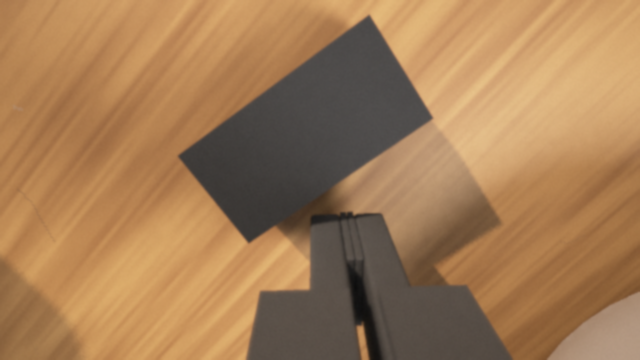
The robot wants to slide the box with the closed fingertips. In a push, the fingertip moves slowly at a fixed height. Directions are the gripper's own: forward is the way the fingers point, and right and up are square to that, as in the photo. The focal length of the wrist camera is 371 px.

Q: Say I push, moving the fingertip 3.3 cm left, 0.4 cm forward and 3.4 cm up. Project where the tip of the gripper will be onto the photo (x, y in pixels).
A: (245, 147)

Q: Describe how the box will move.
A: It slides, and turns clockwise by about 45° (seen from above).

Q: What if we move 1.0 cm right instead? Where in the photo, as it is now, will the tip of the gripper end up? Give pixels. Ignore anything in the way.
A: (375, 240)

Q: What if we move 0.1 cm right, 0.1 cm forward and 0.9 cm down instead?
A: (347, 260)
